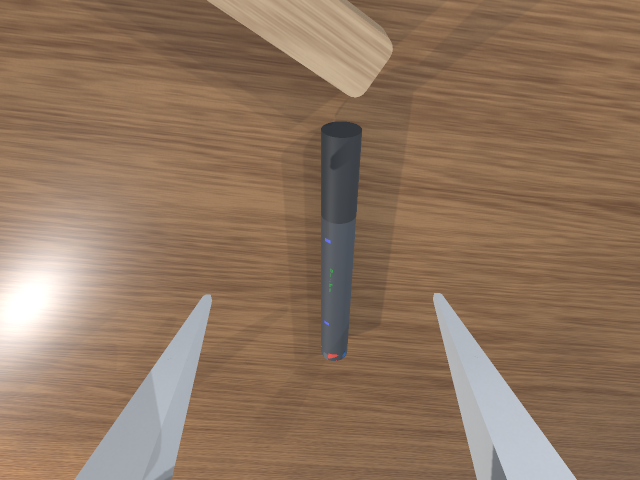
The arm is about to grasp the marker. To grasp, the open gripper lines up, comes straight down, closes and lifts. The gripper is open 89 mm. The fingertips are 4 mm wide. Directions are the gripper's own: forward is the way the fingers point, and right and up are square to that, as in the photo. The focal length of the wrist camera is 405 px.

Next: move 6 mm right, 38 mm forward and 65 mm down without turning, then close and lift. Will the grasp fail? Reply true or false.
false

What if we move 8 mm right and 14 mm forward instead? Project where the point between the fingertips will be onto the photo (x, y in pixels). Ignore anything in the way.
(339, 271)

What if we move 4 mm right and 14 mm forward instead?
(331, 272)

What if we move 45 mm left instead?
(210, 297)

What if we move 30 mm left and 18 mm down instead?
(252, 326)
